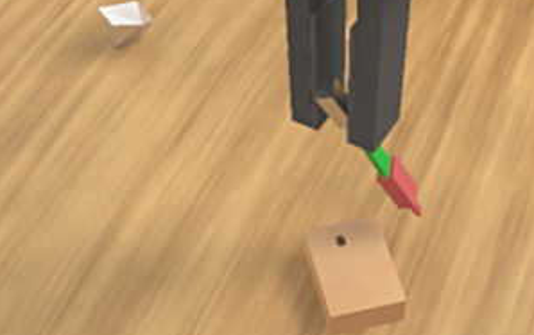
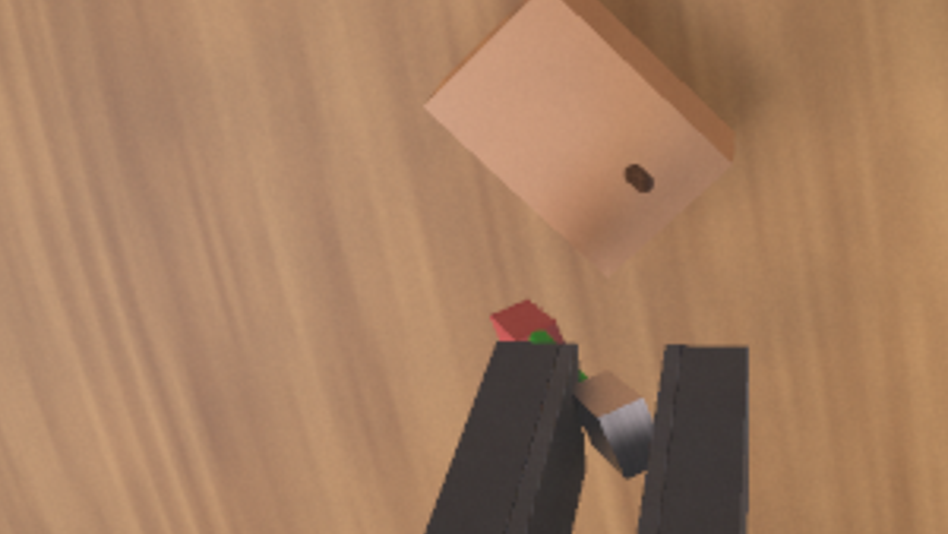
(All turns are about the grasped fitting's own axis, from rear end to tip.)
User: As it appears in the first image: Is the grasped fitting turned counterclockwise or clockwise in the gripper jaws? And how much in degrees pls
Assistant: counterclockwise, 22 degrees
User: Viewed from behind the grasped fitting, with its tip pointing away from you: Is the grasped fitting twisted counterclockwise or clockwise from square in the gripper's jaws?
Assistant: counterclockwise
